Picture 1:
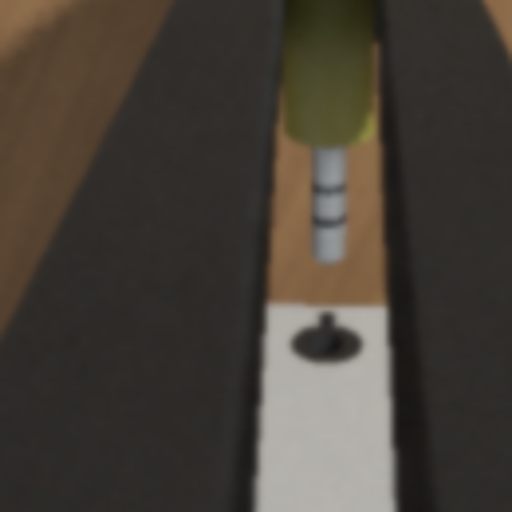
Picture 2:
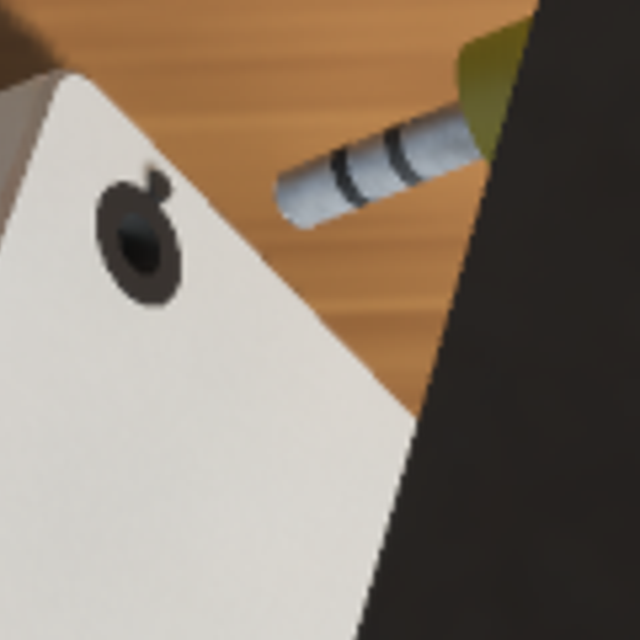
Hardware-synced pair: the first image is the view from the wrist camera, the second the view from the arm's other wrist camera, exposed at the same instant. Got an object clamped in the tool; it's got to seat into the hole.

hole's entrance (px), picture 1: [326, 343]
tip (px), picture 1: [328, 257]
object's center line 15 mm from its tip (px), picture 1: [328, 120]
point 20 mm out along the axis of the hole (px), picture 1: [328, 168]
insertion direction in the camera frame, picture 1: [-0.01, 0.96, 0.29]
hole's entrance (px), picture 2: [139, 244]
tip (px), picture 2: [287, 202]
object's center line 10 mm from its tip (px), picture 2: [438, 141]
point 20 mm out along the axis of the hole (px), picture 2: [430, 135]
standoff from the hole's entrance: 10.6 mm
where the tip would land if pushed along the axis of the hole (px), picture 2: [136, 258]
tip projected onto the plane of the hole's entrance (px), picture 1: [327, 349]
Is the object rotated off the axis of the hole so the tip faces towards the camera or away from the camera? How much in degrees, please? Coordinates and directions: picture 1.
2° towards
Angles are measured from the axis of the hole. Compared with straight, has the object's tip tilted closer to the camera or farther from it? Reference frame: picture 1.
Closer to the camera.
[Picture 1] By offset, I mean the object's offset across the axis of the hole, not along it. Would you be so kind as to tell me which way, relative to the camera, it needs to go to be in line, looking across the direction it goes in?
Away from the camera
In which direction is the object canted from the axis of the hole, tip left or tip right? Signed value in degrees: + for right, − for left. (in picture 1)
0
